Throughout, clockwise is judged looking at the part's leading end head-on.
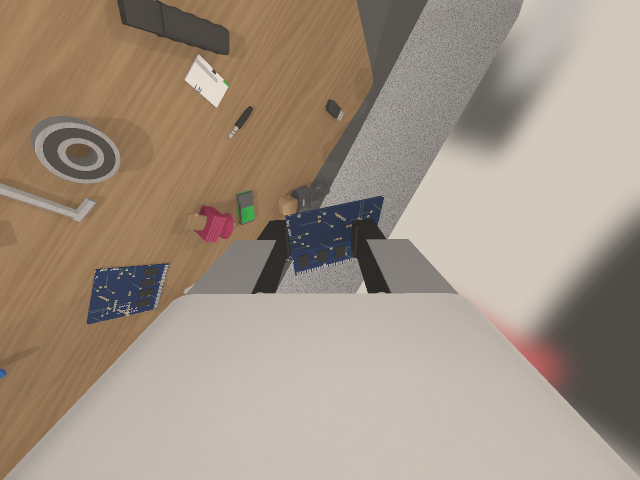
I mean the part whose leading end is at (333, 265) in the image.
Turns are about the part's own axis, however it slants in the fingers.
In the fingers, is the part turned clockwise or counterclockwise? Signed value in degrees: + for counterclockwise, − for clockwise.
-17

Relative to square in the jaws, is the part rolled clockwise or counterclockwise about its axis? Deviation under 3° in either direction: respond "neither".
clockwise
